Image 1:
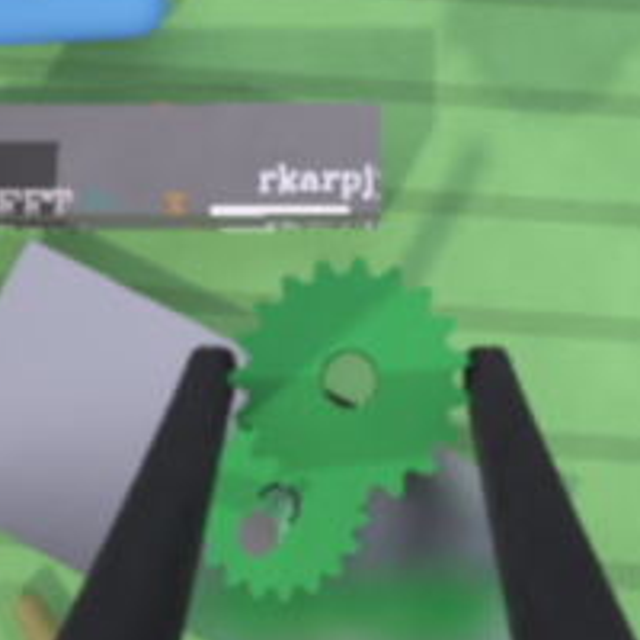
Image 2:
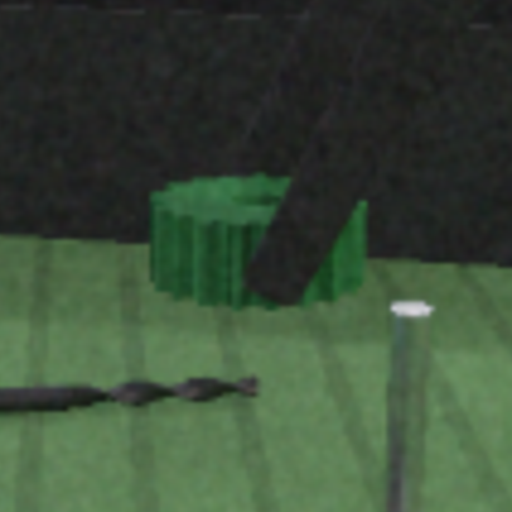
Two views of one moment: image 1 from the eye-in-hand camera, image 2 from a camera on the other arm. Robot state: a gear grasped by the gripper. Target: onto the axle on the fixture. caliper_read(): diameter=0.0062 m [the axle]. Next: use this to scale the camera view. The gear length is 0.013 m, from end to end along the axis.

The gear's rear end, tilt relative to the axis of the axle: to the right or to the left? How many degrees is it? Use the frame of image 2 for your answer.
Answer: 0°
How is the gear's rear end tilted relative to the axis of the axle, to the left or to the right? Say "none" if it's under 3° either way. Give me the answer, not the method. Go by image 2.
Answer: none
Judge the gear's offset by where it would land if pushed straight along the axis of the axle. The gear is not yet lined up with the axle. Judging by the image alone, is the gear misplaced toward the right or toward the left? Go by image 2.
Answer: Toward the left
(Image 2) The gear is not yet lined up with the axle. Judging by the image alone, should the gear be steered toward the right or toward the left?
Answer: Toward the right
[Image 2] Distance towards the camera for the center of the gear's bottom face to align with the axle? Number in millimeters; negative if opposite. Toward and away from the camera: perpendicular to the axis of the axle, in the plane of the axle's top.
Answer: 9.0
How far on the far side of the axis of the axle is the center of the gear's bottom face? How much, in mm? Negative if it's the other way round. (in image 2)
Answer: 9.0
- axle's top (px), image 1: (257, 534)
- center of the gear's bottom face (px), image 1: (349, 380)
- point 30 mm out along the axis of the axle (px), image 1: (236, 563)
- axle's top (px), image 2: (410, 308)
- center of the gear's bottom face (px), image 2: (256, 280)
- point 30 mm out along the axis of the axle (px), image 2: (419, 111)
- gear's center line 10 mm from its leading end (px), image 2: (257, 218)
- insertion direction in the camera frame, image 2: [-0.01, 0.94, 0.35]
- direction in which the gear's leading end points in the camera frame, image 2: [-0.01, 0.94, 0.35]
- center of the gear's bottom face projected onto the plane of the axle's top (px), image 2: (256, 288)
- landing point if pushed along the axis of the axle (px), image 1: (349, 380)
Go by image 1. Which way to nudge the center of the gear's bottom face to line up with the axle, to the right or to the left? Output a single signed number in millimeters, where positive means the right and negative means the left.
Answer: -13.3
